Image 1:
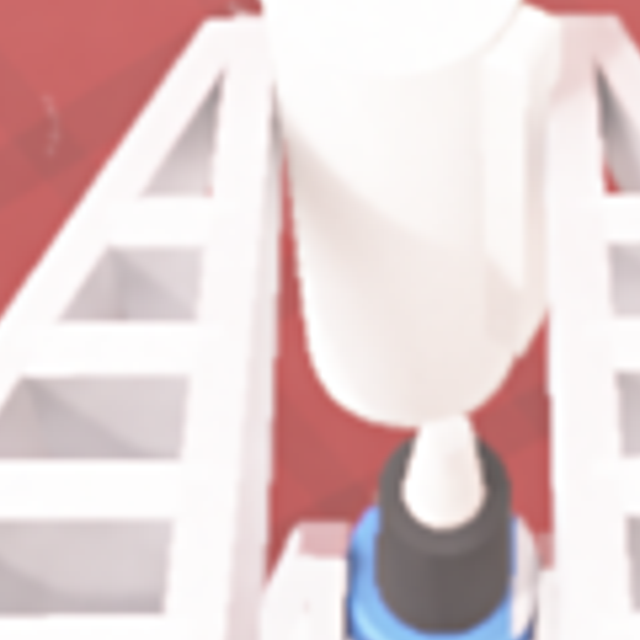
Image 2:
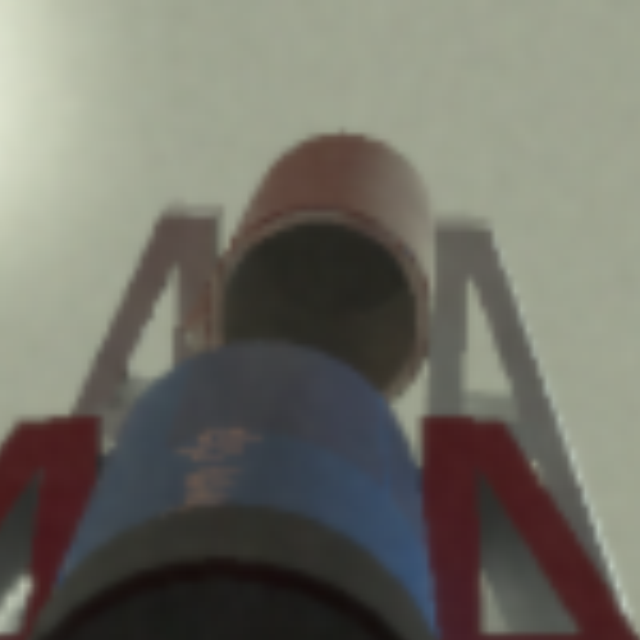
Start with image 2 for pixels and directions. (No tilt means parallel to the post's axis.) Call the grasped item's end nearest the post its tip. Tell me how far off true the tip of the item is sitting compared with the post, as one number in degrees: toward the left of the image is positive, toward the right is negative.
2°
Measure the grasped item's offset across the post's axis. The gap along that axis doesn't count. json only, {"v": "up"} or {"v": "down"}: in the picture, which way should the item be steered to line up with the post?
{"v": "down"}
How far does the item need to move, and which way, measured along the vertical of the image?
3 mm toward the bottom
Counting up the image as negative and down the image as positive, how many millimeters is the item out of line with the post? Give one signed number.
-3 mm
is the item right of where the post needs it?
yes
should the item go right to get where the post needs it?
no
